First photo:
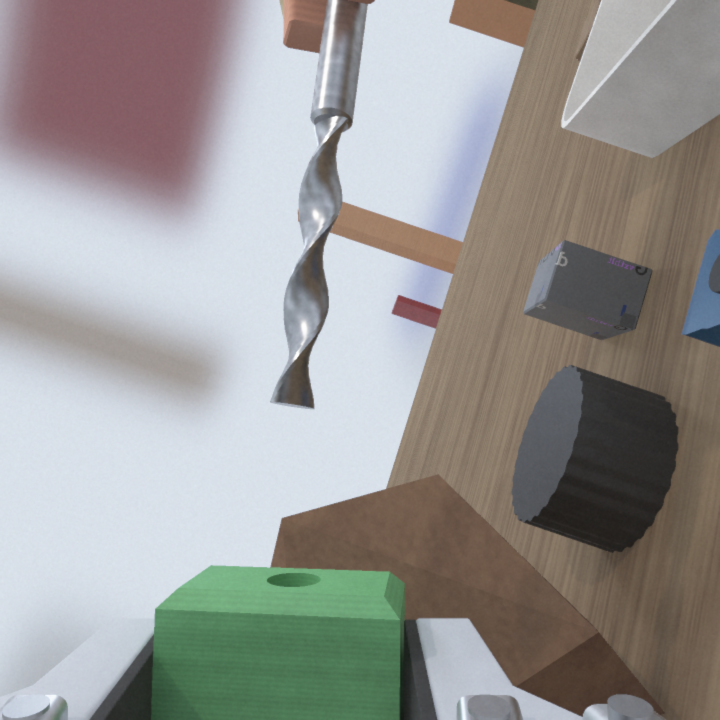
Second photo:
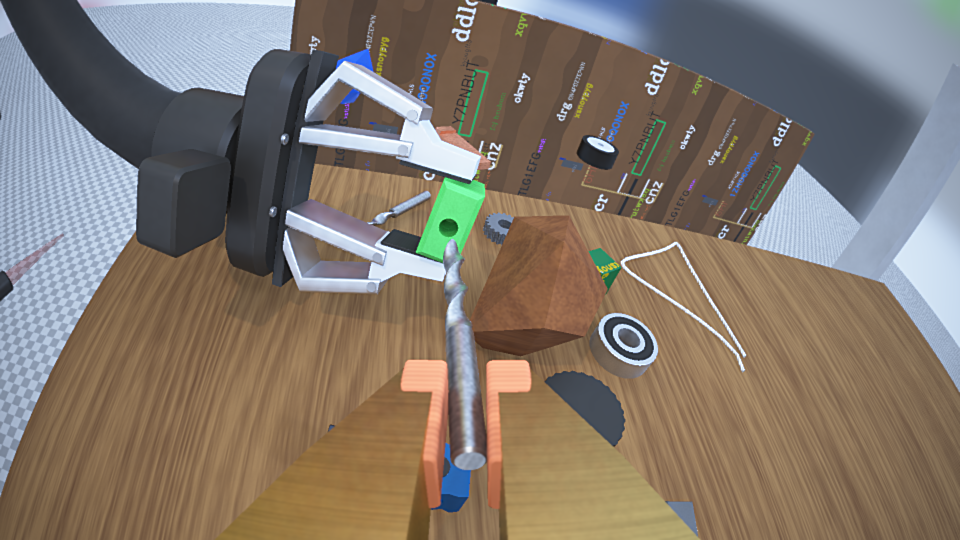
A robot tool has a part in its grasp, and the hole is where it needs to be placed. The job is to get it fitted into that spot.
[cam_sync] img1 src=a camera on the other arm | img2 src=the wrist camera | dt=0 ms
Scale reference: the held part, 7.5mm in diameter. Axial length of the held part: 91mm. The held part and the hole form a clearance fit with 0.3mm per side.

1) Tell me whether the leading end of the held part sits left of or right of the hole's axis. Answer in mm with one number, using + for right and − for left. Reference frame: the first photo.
-0.7
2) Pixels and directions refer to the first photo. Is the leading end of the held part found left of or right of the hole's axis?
Left
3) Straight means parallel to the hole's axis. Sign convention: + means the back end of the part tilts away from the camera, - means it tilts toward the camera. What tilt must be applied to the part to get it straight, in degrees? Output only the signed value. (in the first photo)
-6
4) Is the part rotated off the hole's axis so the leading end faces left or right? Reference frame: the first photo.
Left
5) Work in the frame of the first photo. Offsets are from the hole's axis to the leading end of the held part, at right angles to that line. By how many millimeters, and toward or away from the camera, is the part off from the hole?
3.4 mm away from the camera.
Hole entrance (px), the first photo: [294, 579]
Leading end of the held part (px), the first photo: [292, 405]
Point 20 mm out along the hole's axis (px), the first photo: [296, 445]
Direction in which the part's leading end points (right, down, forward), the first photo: [-0.11, 0.97, -0.20]
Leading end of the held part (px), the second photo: [453, 248]
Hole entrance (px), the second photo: [448, 227]
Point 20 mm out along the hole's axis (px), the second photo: [444, 243]
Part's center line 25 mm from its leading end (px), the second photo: [455, 284]
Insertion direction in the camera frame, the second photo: [0.00, -0.37, 0.93]
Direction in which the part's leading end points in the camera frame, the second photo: [-0.08, -0.49, 0.87]
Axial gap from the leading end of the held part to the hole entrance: 26.1 mm
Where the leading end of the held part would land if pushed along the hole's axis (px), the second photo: [456, 227]
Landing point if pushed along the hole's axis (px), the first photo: [289, 574]
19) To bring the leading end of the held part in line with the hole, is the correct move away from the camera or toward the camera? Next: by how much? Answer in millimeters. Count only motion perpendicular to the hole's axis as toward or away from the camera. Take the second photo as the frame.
0.8 mm away
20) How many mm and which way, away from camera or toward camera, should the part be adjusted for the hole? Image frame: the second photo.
0.8 mm away from the camera.
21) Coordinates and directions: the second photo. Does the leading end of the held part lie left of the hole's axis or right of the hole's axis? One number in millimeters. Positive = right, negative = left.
3.3
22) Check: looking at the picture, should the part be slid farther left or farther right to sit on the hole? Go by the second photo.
Farther left
